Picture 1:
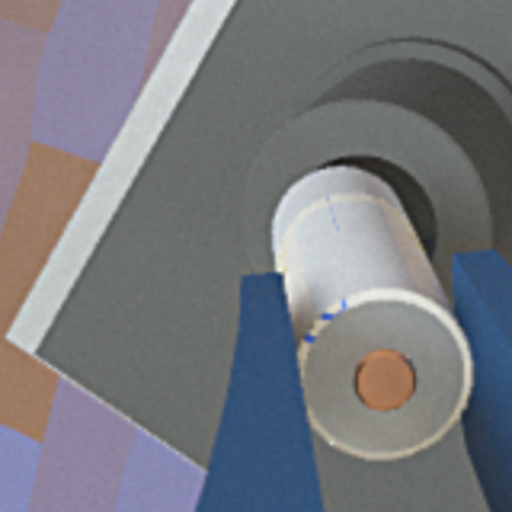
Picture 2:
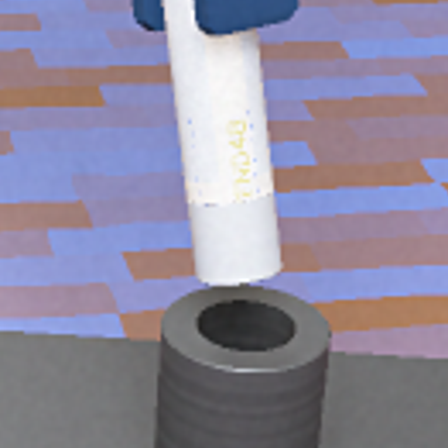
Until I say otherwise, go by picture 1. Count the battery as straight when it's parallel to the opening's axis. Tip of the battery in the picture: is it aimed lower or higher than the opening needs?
lower
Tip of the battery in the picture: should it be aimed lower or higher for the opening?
higher
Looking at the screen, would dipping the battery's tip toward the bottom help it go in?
No
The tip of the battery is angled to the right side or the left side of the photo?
It is angled to the left side.
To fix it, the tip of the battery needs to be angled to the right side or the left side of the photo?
It needs to be angled to the right side.
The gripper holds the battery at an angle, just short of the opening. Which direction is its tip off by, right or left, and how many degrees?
Left, 17 degrees
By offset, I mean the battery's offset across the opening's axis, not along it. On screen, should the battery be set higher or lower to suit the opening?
lower
